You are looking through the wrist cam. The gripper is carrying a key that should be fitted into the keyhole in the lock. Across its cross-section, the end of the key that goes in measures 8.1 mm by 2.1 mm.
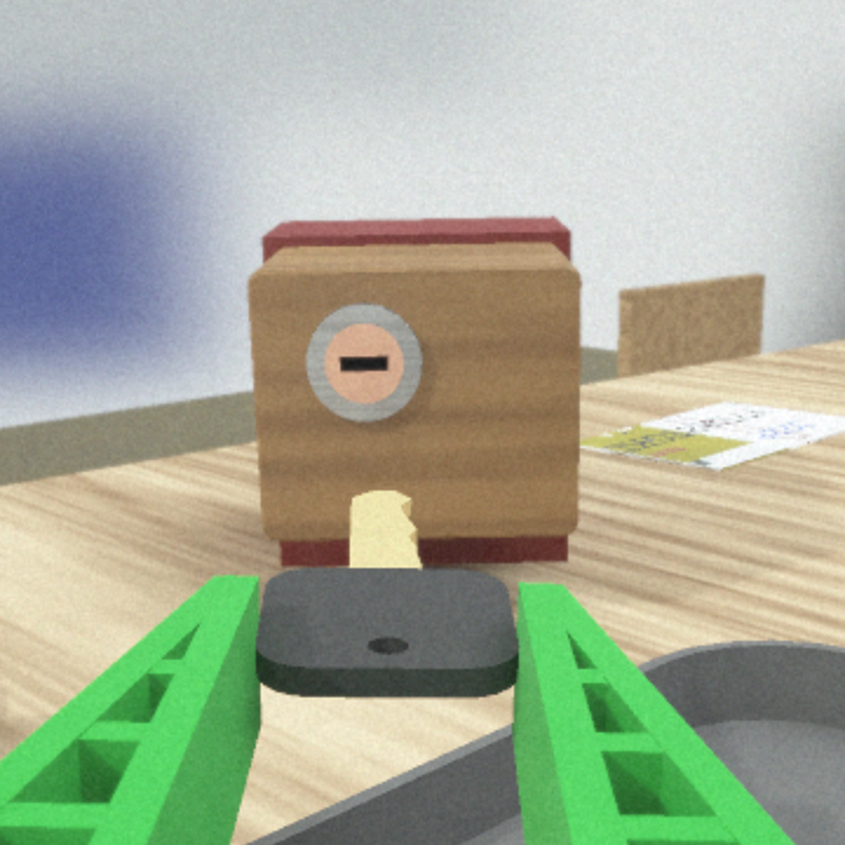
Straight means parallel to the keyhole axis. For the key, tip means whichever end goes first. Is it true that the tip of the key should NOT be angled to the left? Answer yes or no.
yes
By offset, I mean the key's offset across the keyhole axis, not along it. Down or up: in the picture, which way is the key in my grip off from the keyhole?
down
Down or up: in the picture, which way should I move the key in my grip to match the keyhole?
up
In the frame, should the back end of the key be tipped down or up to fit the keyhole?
up
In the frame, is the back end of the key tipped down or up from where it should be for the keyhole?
down
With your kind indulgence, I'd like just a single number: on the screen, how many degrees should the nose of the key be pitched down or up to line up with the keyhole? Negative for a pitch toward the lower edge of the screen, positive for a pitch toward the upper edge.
-5°
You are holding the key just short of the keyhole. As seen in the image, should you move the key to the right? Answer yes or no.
No
